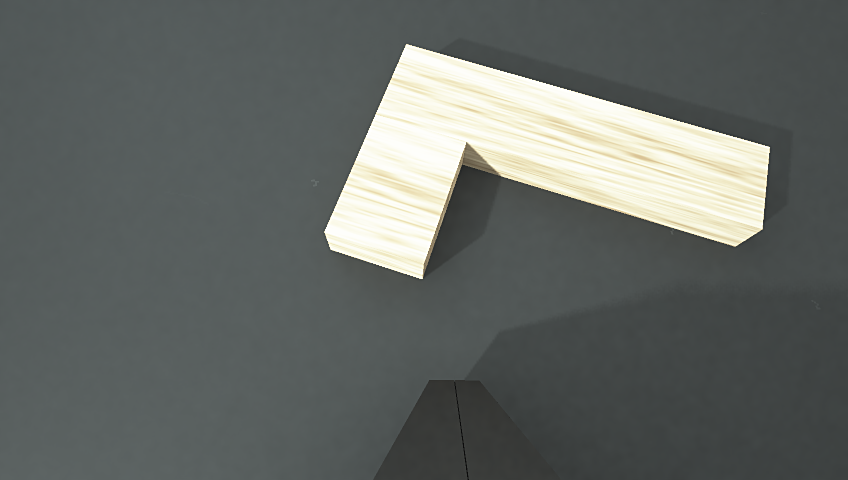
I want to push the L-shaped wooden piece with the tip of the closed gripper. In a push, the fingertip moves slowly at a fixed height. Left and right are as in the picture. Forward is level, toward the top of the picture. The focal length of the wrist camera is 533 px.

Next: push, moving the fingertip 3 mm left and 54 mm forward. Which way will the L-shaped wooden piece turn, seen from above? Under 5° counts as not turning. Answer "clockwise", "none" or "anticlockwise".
clockwise
